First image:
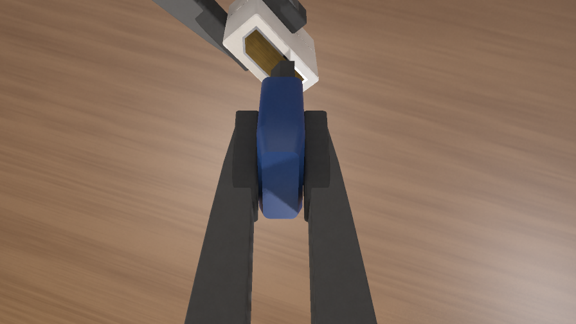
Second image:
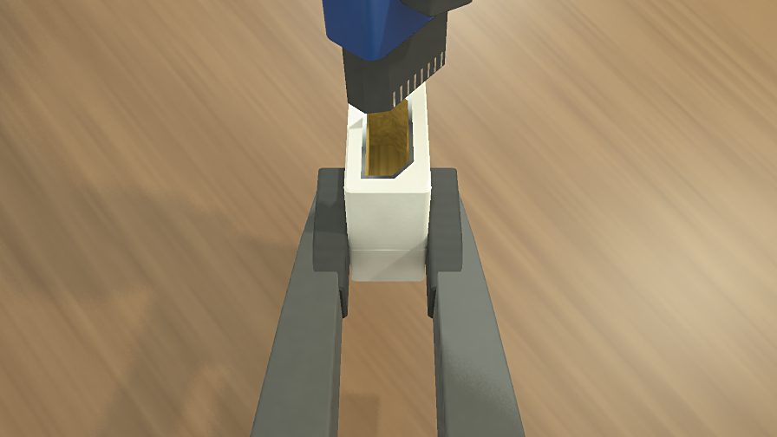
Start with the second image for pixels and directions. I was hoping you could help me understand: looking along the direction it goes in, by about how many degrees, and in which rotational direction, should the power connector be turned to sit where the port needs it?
41° counterclockwise
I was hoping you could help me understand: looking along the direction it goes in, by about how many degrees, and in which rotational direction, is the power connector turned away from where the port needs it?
41° clockwise
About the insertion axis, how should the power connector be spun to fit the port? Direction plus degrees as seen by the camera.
CCW 41°
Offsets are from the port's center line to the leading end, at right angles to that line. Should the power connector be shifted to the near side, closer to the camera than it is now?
Yes
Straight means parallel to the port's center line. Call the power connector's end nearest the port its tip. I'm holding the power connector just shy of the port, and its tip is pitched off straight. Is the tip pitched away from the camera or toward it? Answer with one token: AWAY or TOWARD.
AWAY
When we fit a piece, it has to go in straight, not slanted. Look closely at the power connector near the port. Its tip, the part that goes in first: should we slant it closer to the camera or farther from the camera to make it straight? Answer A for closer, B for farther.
A
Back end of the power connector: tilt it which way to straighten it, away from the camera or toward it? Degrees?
Away from the camera, 4°
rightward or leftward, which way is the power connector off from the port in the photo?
rightward
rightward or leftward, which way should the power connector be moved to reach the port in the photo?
leftward
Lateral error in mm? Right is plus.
2.8 mm
